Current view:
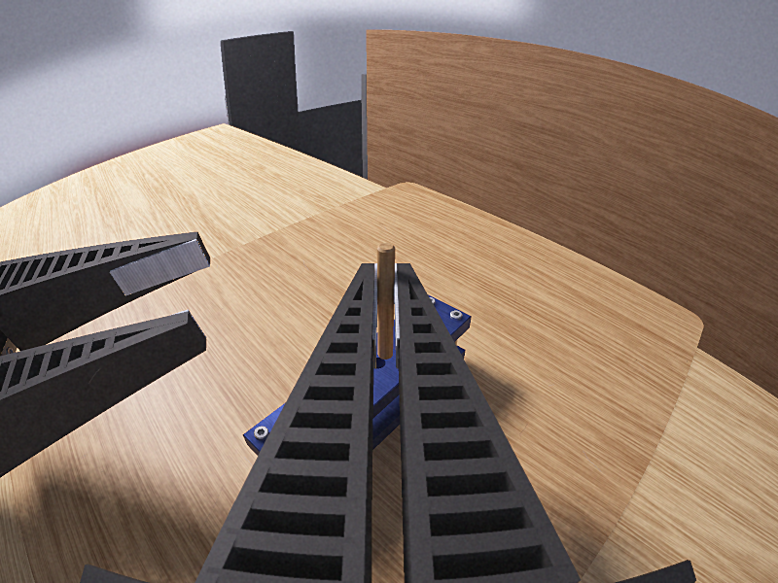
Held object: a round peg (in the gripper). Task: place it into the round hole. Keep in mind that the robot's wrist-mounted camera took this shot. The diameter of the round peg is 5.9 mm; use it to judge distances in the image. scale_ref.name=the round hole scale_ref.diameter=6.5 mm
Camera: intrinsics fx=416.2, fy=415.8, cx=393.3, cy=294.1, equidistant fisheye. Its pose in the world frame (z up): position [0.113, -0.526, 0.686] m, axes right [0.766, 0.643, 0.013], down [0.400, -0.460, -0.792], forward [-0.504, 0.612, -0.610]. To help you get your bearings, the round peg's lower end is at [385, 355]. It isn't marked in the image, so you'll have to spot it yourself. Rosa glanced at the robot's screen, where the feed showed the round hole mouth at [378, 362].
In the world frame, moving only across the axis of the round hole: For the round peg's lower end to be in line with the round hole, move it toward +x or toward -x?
-x
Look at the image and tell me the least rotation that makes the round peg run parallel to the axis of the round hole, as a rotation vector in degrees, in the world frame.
[1, 0, 0]
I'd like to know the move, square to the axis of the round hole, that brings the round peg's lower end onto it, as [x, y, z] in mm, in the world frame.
[-6.3, 2.5, 0.0]
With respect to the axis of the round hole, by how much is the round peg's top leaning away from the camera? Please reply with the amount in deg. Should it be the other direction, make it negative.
1
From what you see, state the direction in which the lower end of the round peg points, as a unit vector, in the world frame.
[0.00, -0.01, -1.00]
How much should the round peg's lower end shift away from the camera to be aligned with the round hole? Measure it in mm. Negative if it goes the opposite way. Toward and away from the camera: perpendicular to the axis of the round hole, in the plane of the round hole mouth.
6.1
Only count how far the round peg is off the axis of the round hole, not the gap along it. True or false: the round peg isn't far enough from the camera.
True
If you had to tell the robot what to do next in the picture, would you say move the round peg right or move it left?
I'd say move it left.
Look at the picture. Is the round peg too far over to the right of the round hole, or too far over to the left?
right
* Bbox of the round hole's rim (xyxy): [370, 357, 385, 368]
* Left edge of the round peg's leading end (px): [379, 355]
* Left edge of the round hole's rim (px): [370, 362]
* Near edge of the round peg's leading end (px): [385, 359]
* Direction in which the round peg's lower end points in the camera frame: [-0.02, 0.80, 0.60]
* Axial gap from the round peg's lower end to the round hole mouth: 10.8 mm
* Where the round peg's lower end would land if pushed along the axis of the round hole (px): [385, 373]
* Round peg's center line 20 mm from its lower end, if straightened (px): [385, 316]
